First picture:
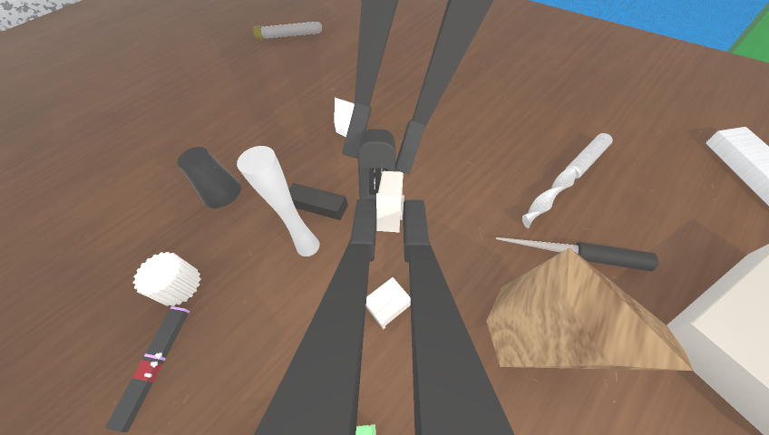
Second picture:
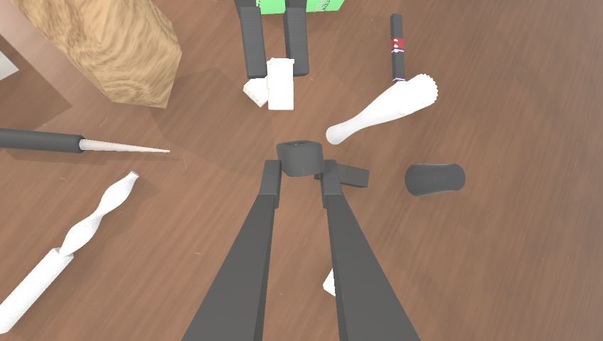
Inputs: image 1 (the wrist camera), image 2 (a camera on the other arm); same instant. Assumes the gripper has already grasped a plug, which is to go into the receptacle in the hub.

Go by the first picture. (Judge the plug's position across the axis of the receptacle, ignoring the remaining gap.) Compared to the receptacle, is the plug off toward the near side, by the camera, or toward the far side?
Toward the near side, 11.4 mm.

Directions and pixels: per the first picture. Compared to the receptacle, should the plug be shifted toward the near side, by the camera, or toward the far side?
Toward the far side, 11.4 mm.

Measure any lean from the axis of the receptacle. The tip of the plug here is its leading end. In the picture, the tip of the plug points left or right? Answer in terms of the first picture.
right

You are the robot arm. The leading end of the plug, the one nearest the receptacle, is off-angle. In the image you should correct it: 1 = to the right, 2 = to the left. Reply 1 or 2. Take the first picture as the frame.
2

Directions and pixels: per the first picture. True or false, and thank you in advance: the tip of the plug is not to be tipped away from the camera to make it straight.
True

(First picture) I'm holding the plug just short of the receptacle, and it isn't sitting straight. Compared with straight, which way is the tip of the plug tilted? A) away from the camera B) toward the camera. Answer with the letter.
A

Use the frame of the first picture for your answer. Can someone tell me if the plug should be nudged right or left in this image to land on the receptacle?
It should be nudged left.

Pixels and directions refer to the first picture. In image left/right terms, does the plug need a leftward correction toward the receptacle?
Yes
